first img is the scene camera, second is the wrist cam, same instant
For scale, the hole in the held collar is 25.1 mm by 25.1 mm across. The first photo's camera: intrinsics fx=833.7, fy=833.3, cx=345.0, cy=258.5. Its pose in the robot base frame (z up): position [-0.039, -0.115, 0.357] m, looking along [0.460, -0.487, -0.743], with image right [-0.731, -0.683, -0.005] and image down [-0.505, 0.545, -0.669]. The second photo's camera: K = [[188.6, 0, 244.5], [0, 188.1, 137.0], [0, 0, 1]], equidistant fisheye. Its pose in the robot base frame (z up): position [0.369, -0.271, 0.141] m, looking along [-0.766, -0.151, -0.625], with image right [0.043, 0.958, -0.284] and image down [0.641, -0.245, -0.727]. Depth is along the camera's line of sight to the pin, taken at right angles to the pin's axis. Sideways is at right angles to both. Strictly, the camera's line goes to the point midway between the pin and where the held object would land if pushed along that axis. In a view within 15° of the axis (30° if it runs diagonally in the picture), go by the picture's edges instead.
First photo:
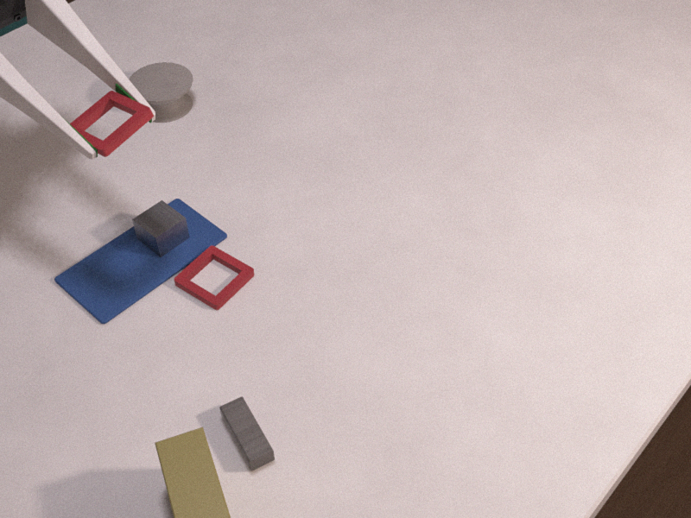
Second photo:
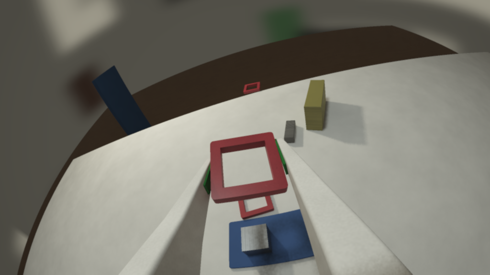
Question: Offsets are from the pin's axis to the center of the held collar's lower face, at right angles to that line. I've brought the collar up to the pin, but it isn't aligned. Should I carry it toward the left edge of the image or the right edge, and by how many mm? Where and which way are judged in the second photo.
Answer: The left edge, 20.0 mm

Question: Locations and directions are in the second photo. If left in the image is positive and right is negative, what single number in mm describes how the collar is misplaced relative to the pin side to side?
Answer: -20.0 mm

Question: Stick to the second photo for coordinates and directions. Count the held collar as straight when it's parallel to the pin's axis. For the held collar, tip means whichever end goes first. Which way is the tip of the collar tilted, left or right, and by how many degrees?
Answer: Left, 6 degrees

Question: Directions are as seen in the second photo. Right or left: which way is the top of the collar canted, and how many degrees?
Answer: Right, 6 degrees

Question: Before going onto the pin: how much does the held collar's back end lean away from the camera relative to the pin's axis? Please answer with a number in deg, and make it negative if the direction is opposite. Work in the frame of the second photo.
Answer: -11

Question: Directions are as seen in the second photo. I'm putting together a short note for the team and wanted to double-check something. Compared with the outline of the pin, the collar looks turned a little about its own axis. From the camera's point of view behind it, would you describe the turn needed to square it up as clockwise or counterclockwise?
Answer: Clockwise

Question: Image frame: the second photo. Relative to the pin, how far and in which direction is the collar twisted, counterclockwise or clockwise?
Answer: It's twisted 3° counterclockwise.

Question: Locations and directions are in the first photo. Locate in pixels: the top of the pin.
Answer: (158,218)

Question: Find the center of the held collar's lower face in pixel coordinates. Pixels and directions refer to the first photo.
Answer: (110,126)

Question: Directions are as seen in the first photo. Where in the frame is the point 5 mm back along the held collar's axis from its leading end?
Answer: (106,119)

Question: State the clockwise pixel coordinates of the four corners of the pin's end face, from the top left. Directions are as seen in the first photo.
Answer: (132,219), (161,200), (185,217), (155,238)

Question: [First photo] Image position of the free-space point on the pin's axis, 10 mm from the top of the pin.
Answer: (156,207)

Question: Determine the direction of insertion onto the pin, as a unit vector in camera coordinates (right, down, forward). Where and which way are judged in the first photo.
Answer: [0.00, 0.67, 0.74]

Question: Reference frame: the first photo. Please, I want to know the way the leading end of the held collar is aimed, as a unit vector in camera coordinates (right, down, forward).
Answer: [0.22, 0.63, 0.74]

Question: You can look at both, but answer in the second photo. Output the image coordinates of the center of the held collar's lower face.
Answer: (246,168)

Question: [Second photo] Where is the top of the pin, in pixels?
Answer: (254,237)

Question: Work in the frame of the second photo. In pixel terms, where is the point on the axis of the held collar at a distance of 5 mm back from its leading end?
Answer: (245,163)

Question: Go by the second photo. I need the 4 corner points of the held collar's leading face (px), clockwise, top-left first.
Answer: (212,147), (272,137), (287,192), (214,204)

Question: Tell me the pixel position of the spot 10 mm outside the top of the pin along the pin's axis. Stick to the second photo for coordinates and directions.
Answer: (251,234)

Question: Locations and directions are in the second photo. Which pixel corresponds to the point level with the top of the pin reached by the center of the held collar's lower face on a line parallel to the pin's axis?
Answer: (273,227)

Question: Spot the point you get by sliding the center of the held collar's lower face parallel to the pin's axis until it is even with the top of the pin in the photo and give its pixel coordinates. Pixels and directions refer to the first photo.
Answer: (141,239)
